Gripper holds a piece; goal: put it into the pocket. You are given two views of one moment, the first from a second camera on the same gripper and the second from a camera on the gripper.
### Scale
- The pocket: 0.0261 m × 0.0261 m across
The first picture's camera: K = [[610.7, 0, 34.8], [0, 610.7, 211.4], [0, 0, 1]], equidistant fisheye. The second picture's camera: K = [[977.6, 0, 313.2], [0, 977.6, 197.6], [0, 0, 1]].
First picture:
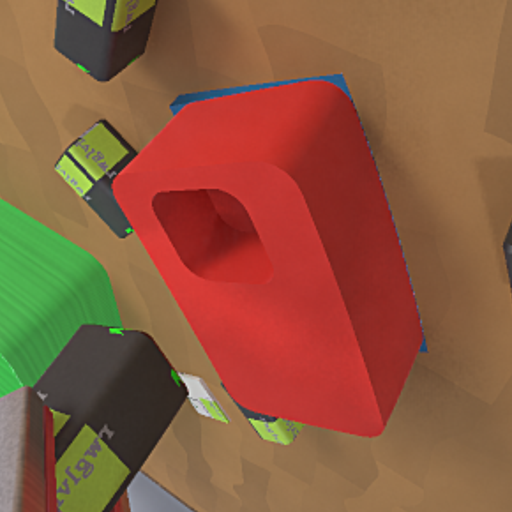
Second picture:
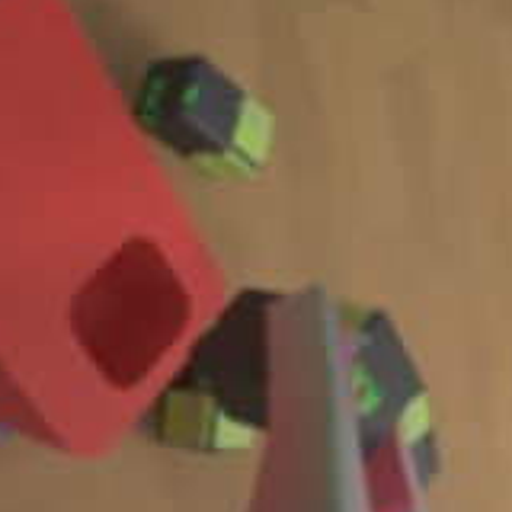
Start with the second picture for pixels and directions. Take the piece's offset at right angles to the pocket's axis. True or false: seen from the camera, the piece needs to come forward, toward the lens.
False
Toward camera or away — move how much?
2.6 mm away from the camera.
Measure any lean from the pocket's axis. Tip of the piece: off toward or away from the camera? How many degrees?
Away, 3.6°
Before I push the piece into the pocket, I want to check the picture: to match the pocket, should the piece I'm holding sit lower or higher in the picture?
higher
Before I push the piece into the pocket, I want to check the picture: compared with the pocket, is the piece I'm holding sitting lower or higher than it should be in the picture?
lower
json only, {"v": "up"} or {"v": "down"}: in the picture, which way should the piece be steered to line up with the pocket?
{"v": "up"}
